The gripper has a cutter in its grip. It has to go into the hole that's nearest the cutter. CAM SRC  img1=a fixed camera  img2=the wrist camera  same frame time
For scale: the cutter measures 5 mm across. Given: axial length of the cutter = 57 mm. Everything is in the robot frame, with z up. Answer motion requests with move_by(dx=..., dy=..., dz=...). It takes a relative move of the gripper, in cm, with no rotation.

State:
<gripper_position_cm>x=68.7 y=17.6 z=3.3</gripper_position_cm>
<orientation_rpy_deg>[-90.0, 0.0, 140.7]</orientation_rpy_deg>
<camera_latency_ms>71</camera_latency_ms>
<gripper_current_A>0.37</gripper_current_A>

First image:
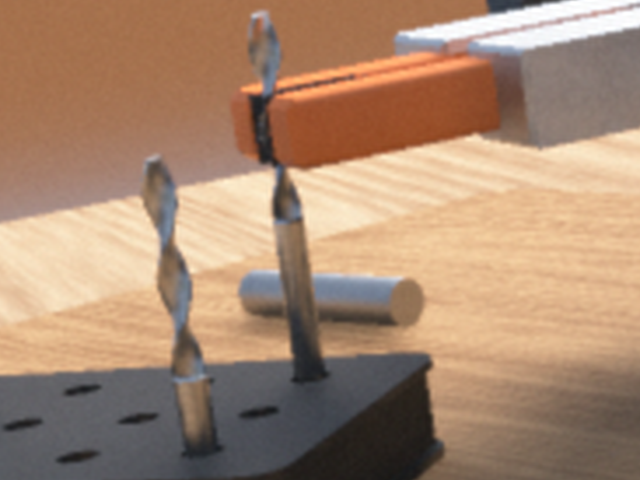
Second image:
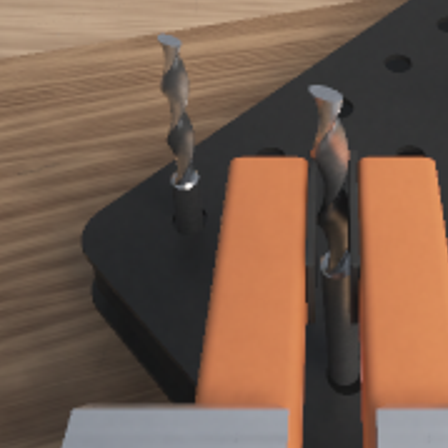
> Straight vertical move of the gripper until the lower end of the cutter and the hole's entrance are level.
move_by(dx=0.0, dy=0.0, dz=0.0)
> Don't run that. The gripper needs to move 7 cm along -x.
move_by(dx=-7.0, dy=0.0, dz=0.0)
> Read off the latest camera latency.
71 ms
